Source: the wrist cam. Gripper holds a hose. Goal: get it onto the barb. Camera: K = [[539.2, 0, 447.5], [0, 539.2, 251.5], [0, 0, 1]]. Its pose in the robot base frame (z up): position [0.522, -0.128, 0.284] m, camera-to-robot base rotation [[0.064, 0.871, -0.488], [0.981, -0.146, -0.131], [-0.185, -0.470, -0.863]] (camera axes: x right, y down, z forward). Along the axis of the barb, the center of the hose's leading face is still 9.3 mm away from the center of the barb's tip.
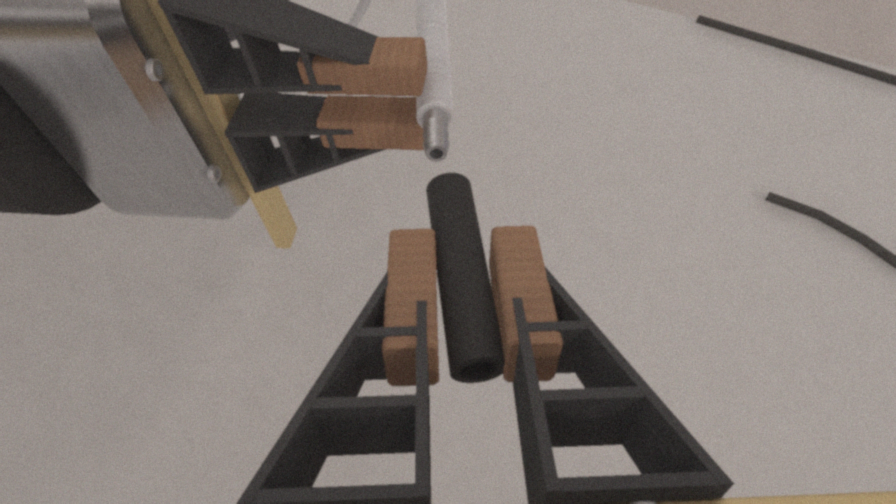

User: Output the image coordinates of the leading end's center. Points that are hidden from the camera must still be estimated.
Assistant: (448, 188)
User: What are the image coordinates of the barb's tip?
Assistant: (436, 153)
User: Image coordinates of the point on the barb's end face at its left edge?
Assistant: (425, 154)
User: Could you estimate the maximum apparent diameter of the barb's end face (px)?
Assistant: 22 px
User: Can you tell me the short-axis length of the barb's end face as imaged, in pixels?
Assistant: 16 px
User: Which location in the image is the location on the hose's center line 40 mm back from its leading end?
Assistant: (474, 343)
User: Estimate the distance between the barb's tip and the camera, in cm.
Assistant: 13.0 cm
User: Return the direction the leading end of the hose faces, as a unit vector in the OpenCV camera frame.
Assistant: [-0.12, -0.79, 0.60]
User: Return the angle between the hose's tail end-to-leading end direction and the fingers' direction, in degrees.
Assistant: 9°
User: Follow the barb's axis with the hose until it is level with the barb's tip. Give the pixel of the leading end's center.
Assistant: (447, 159)
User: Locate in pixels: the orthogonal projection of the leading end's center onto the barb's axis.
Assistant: (437, 182)
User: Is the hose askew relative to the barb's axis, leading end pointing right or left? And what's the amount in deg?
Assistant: Left, 5°
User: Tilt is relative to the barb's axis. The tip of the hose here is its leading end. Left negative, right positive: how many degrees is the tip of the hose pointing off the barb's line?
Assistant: -5°
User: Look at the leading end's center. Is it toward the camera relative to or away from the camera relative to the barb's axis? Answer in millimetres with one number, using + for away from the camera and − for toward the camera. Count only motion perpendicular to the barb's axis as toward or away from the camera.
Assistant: +2.0
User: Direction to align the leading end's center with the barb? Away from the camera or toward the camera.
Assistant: Toward
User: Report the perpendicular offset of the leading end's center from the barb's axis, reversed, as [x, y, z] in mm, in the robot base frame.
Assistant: [-0.3, -2.1, 2.4]
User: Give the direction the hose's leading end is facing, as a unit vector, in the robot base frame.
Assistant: [-0.99, -0.08, -0.13]
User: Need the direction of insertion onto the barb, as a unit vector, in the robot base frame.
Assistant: [-0.99, 0.00, -0.14]
